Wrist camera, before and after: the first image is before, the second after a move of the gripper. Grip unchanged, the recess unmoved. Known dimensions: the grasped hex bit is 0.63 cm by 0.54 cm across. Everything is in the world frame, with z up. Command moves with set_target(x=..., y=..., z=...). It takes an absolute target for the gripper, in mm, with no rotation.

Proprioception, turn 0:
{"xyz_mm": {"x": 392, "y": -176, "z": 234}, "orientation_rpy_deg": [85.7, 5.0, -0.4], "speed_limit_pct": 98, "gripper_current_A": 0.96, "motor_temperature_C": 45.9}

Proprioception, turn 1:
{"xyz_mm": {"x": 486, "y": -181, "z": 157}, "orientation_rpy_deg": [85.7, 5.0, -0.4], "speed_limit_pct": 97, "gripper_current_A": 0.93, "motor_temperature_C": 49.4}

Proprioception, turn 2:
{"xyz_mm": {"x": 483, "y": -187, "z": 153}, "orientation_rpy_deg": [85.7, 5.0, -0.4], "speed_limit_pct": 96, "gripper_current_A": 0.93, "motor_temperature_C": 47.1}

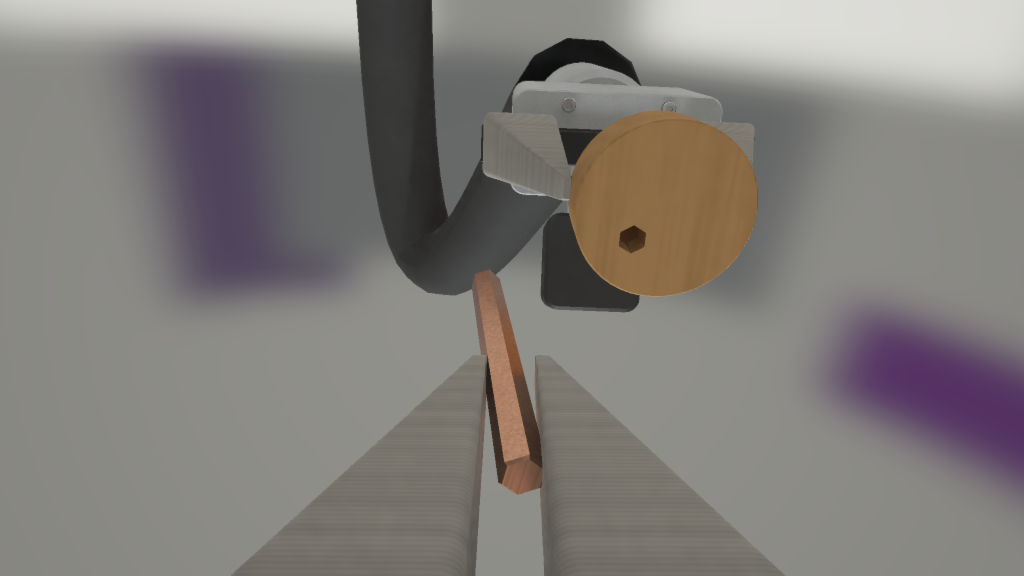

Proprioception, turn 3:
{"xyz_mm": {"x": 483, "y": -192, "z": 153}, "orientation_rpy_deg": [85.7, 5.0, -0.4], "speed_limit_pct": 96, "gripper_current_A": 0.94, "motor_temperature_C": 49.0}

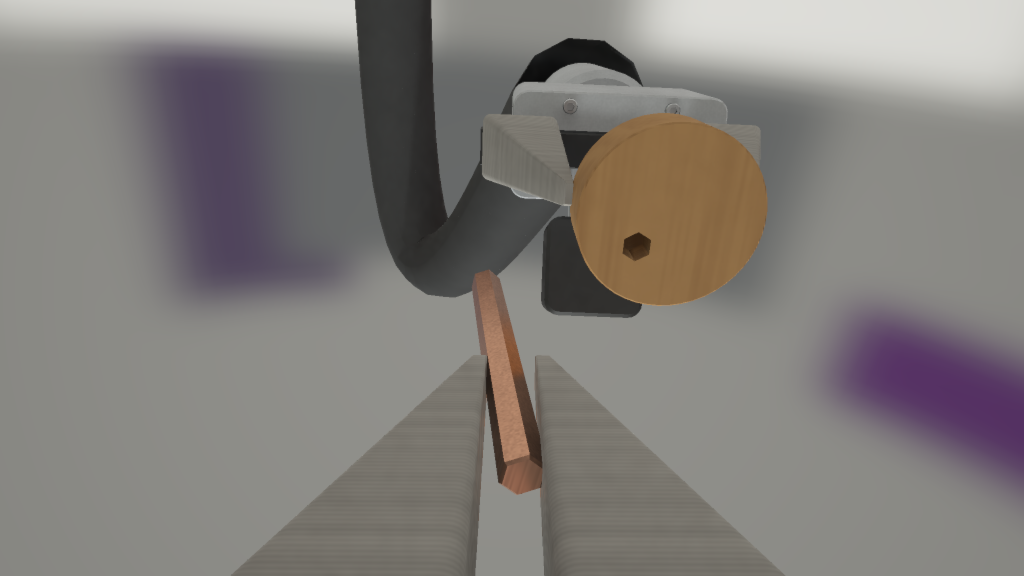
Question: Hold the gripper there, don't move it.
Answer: set_target(x=483, y=-192, z=153)

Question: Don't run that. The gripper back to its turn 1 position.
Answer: set_target(x=486, y=-181, z=157)
